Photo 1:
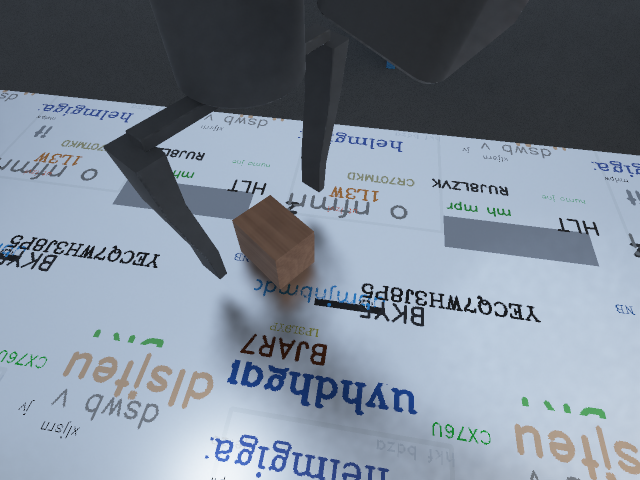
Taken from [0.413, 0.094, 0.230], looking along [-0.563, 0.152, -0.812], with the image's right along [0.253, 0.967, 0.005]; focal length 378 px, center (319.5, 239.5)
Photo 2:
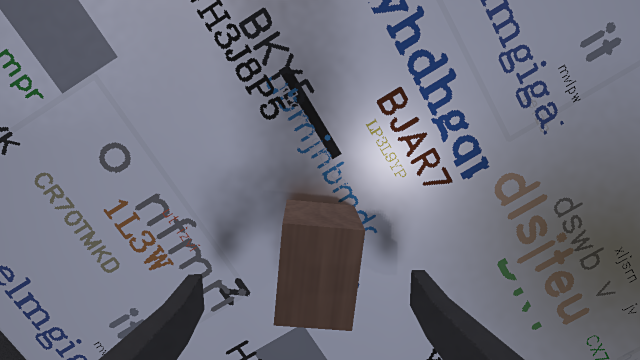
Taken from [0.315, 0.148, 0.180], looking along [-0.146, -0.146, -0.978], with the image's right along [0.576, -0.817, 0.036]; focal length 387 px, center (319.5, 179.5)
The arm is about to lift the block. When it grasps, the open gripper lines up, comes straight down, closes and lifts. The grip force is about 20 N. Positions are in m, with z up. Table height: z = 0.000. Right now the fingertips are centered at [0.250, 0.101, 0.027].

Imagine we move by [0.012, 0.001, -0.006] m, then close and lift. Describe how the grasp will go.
It's held firmly, and lifts cleanly.

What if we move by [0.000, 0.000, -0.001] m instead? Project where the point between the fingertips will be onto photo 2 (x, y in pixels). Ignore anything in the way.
[307, 289]

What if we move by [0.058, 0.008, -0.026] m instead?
[364, 161]

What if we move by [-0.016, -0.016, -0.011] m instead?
[316, 323]

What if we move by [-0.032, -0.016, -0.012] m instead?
[296, 346]

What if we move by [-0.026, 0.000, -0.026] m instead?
[278, 304]
